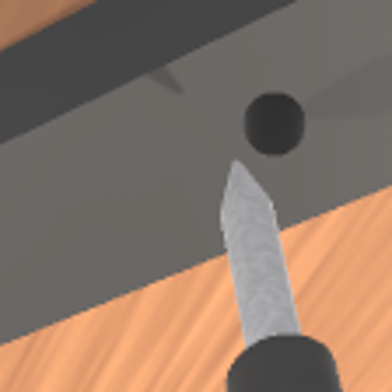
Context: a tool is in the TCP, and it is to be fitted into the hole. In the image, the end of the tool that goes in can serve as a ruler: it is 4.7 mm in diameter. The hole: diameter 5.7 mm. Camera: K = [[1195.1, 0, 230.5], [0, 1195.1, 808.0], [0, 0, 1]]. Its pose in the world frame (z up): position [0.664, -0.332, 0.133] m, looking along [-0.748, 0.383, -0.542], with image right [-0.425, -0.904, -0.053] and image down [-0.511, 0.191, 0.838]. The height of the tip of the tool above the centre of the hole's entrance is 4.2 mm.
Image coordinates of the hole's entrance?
(274, 124)

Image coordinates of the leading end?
(236, 163)

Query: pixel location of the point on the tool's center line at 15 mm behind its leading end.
(259, 274)

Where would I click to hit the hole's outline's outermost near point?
(277, 92)

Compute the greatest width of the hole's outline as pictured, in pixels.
64

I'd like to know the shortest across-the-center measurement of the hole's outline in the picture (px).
62

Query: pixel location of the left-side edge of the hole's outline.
(243, 121)

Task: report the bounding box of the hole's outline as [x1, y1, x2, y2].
[243, 91, 305, 156]

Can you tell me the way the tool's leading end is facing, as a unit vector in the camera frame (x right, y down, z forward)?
[-0.13, -0.87, 0.47]

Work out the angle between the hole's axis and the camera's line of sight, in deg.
27

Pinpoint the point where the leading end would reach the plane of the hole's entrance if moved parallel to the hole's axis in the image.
(238, 138)

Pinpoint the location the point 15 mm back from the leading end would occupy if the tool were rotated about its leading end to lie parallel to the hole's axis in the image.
(227, 261)

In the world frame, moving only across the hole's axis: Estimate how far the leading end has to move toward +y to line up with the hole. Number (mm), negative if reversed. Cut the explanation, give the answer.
-3.5

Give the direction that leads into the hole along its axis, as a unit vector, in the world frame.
[0.00, 0.00, -1.00]

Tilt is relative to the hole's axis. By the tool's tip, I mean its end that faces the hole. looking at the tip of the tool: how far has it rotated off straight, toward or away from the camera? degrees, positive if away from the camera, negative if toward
-4°

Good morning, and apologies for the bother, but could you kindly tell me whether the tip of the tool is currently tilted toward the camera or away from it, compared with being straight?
Toward

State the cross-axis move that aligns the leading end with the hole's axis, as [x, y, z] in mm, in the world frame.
[-0.1, -3.5, 0.0]

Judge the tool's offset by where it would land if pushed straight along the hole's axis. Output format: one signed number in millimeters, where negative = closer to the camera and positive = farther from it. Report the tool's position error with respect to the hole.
1.6

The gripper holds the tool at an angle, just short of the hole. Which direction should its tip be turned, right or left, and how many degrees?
Right, 11 degrees

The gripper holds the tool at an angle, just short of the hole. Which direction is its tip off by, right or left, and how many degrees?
Left, 11 degrees

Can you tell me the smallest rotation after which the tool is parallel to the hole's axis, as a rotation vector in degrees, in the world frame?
[-7, 9, 0]
